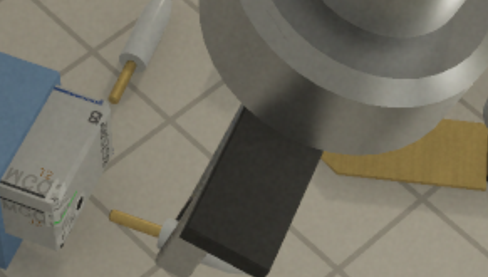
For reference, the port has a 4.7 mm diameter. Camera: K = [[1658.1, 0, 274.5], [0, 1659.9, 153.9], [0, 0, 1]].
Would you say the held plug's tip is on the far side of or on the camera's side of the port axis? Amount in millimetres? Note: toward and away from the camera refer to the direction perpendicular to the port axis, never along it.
0.0 mm
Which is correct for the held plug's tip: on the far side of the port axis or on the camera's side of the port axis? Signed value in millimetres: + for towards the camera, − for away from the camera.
0.0
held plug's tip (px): [110, 214]
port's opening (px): [79, 203]
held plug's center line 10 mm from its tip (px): [139, 224]
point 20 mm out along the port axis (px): [138, 224]
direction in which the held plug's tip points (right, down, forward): [-0.93, -0.32, 0.17]
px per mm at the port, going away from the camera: 0.9
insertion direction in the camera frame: [-0.93, -0.32, 0.17]
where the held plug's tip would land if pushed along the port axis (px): [79, 203]
